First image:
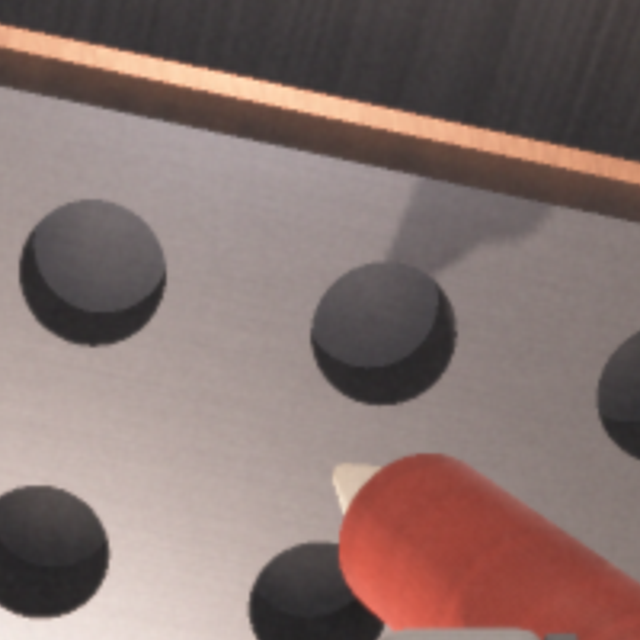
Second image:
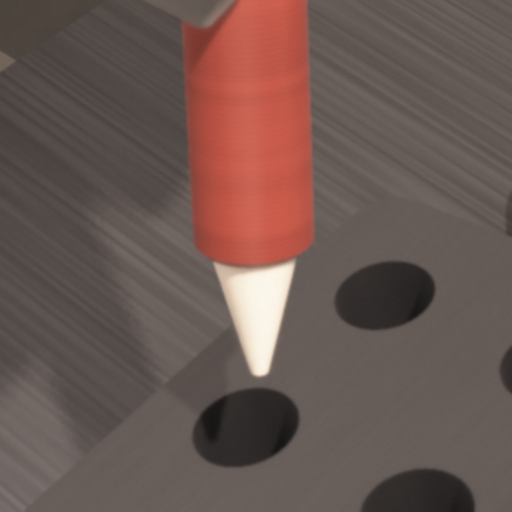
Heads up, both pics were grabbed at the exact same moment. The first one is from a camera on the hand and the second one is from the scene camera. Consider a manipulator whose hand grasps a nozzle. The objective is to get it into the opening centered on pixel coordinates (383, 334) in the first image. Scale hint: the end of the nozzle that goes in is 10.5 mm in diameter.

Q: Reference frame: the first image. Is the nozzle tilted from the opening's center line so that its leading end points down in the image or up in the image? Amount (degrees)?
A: Up, 1 deg
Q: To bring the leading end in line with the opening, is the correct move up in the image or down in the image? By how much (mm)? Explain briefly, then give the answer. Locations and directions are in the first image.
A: Leading end at (343, 474), opening at (383, 334)
Gap along the axis ≈ 16.7 mm
Pushed straight in, it lands at (332, 426)
Its miss has a component of 92.0 px down in the image
Scale that way ≈ 10.14 px/mm
Offset = 92.0 / 10.14 = 9.1 mm
=> Up, 9.1 mm
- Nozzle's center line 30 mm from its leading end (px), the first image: (484, 589)
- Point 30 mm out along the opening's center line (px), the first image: (414, 412)
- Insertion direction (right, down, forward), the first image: [0.00, -0.31, 0.95]
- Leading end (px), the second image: (259, 371)
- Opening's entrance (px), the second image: (245, 426)
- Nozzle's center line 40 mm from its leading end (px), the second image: (246, 54)
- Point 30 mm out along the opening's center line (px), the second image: (192, 247)
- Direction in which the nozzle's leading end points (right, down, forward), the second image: [0.01, 0.94, 0.35]
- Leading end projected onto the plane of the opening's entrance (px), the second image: (287, 469)
